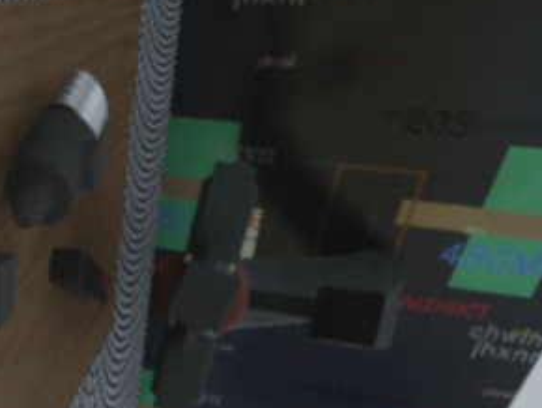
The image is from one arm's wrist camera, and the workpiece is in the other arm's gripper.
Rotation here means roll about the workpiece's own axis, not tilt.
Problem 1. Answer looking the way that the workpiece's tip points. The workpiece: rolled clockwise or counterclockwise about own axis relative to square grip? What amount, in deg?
12° counterclockwise
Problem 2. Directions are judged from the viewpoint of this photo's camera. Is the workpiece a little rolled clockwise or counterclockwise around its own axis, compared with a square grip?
clockwise
